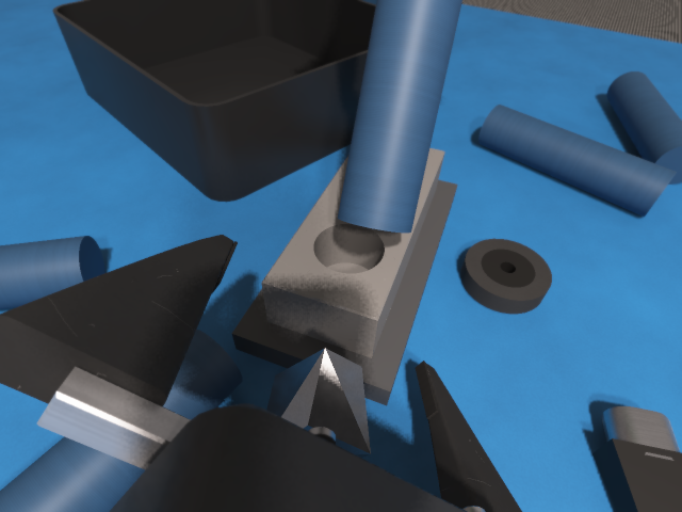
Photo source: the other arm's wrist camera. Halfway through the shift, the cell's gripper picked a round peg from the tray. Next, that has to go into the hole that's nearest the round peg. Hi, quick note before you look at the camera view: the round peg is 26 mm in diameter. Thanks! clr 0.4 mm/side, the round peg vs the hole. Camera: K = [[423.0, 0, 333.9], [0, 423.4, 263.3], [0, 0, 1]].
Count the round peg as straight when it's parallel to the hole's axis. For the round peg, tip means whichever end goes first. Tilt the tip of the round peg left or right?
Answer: Right

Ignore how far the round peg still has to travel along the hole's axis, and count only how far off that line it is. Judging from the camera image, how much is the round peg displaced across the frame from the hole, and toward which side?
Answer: 8 mm toward the right

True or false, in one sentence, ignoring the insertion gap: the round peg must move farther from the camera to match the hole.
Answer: True, it must move farther from the camera.

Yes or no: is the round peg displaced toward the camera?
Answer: Yes

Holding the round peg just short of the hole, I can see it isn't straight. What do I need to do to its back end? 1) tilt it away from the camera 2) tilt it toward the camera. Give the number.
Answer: 2
